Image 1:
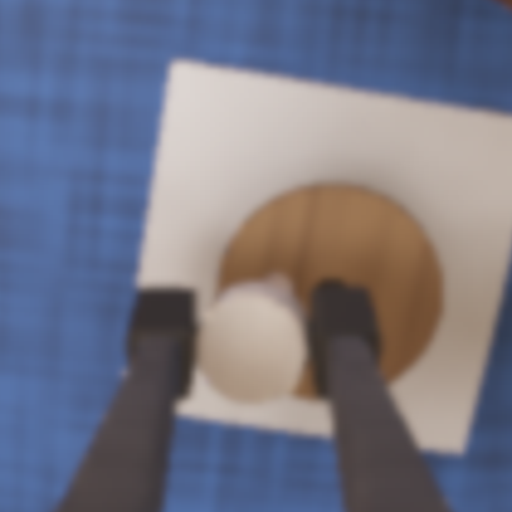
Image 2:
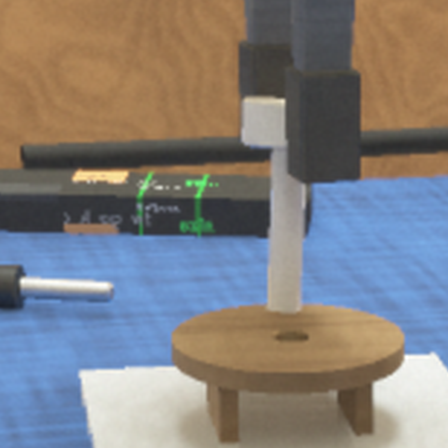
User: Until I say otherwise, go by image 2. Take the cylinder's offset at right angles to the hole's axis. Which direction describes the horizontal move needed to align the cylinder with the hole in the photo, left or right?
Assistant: Right
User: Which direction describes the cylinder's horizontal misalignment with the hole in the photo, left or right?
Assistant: Left
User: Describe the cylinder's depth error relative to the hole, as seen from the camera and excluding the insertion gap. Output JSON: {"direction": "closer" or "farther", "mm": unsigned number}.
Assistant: {"direction": "farther", "mm": 8.9}
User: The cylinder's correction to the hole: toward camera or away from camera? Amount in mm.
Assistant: Toward camera, 8.9 mm.
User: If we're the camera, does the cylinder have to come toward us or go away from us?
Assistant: toward us
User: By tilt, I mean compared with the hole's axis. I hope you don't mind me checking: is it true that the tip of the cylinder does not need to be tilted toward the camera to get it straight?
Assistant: Yes
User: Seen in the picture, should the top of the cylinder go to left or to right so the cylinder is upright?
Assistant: left
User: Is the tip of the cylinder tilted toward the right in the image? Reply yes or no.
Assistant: no
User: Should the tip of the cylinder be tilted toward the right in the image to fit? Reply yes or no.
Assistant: yes
